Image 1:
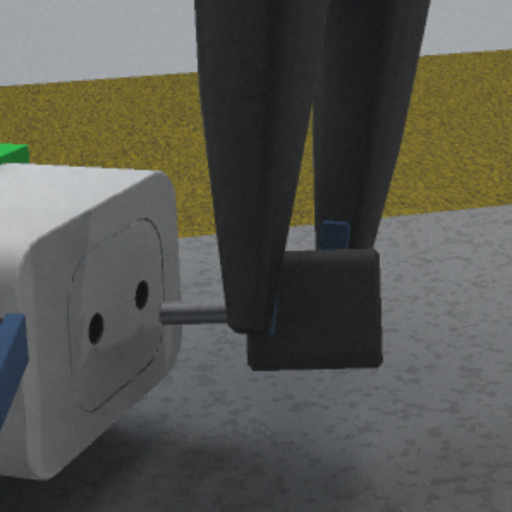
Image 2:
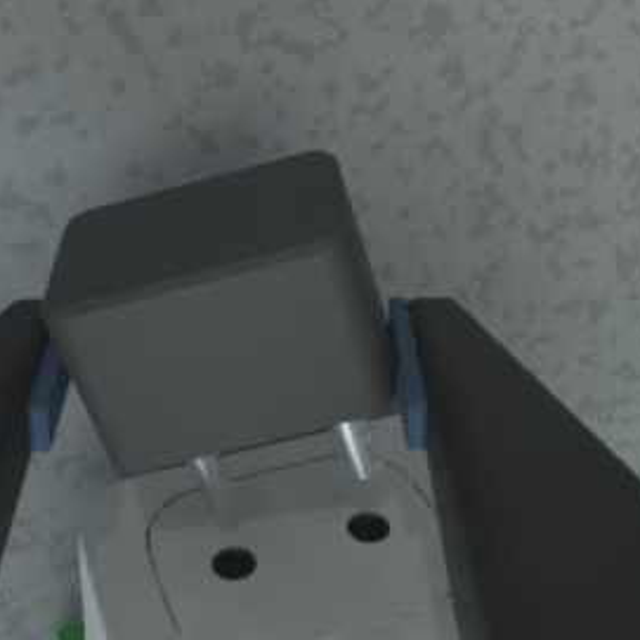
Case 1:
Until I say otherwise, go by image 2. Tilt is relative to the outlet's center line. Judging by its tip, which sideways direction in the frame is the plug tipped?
Right
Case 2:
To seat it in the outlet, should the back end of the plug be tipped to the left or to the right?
right
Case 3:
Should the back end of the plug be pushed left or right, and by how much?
Right, 16°
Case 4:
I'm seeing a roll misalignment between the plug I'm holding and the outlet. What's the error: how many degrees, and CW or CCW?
20° CW
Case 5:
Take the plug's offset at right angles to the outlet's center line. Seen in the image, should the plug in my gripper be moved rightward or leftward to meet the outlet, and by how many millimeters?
Rightward, 1.3 mm
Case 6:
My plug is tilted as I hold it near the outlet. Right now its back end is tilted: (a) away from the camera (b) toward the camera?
b
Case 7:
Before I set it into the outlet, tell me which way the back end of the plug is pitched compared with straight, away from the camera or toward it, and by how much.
Toward the camera by 6°
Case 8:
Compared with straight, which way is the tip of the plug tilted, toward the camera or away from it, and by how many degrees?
Away from the camera, 6°
